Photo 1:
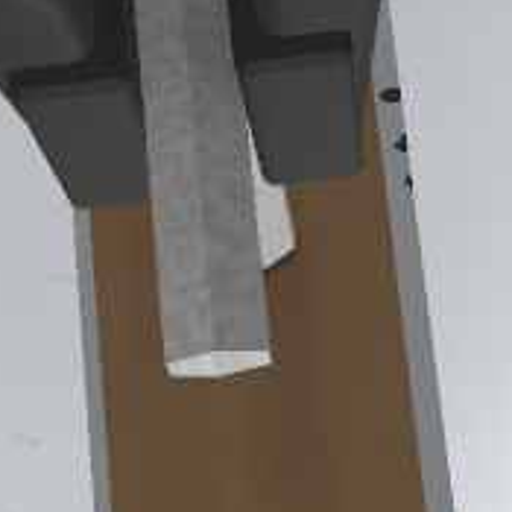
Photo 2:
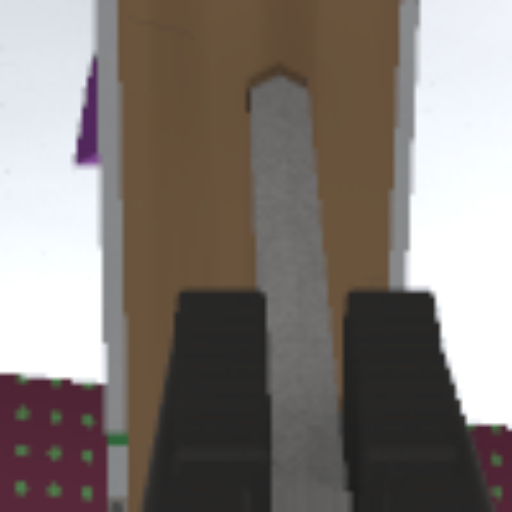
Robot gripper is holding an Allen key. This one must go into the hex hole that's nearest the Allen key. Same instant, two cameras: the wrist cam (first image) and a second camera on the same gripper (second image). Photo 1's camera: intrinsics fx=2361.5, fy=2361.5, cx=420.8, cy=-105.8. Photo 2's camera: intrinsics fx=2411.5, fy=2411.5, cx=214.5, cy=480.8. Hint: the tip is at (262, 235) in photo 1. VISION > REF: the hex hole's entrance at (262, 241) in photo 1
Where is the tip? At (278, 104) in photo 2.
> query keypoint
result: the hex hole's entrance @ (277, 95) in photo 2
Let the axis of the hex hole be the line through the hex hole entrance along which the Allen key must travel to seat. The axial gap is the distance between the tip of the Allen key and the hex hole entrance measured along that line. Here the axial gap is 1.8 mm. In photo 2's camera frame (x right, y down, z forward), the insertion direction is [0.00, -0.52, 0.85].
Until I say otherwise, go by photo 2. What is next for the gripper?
It's lined up and straight, so slide it straight in.
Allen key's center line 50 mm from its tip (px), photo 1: (203, 8)
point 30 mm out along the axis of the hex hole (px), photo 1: (230, 125)
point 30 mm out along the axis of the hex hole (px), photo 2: (286, 257)
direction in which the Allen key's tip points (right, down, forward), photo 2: [0.00, -0.52, 0.85]
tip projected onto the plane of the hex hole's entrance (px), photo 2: (278, 95)
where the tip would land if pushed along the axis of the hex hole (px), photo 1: (263, 241)
